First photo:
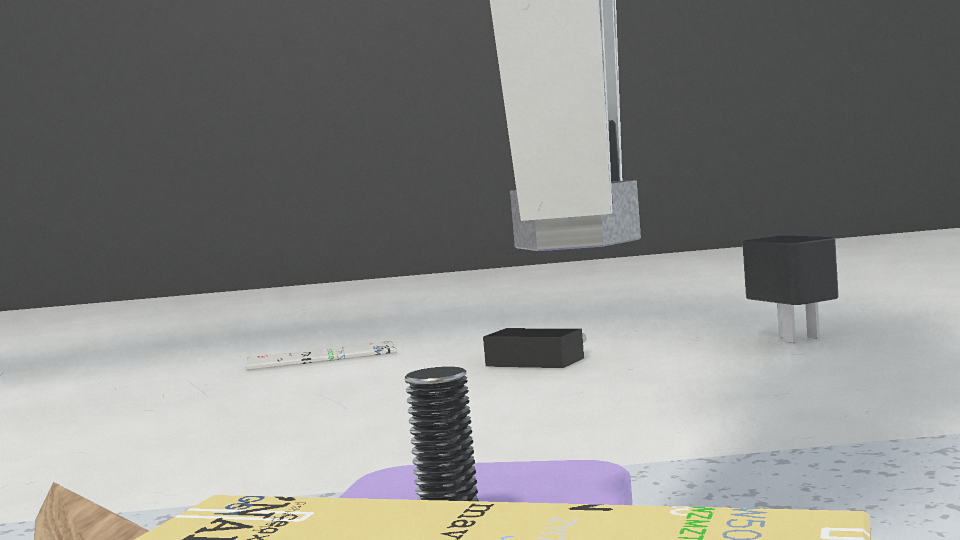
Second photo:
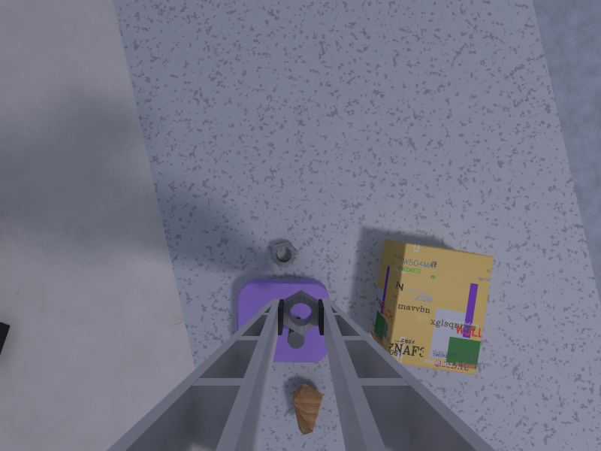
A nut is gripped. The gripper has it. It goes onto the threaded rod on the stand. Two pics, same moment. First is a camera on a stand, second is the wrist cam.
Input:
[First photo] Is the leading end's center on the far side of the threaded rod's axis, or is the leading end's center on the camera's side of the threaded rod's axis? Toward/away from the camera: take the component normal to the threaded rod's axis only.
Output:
Camera's side

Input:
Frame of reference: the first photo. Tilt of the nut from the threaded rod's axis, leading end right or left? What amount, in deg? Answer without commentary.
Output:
0°

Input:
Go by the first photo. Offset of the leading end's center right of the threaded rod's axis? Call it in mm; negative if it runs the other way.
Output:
27.4

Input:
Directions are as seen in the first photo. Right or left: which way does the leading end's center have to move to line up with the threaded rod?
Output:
Left
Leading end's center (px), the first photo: (577, 243)
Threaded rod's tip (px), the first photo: (435, 372)
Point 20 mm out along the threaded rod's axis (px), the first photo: (425, 265)
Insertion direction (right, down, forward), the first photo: [0.09, 0.99, 0.10]
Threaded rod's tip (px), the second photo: (295, 340)
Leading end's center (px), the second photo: (300, 308)
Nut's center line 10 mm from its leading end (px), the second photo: (300, 314)
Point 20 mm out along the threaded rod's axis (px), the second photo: (295, 355)
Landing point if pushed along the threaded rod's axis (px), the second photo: (300, 298)
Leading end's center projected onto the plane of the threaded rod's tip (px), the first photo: (587, 368)
